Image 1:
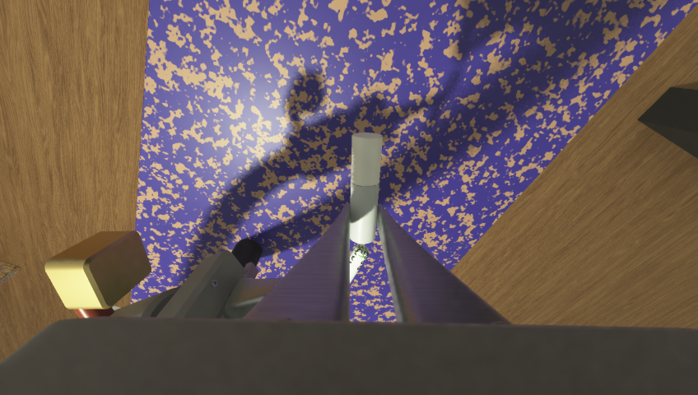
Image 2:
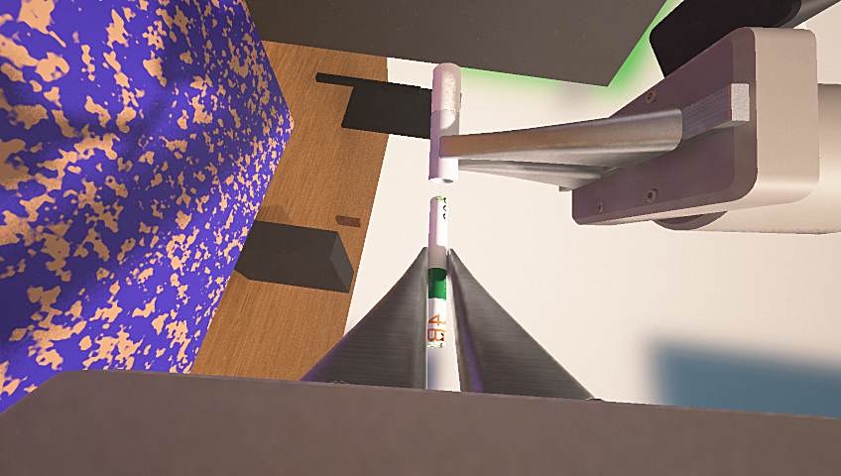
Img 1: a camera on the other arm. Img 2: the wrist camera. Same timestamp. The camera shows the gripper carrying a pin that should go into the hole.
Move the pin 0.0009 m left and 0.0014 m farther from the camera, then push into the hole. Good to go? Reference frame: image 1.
No. That move goes the wrong way. Swing the pin's tail end 24.4° right, pivoting on its tip. Shift the pin 0.0009 m left and 0.0014 m closer to the camera. Then guide it straight in.
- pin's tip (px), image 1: [363, 248]
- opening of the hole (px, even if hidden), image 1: [362, 236]
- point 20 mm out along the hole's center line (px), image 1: [360, 267]
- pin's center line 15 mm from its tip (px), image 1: [350, 268]
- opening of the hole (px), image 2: [442, 181]
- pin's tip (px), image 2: [439, 199]
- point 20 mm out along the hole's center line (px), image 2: [441, 225]
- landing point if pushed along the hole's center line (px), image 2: [439, 181]
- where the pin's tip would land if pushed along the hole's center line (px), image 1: [364, 235]
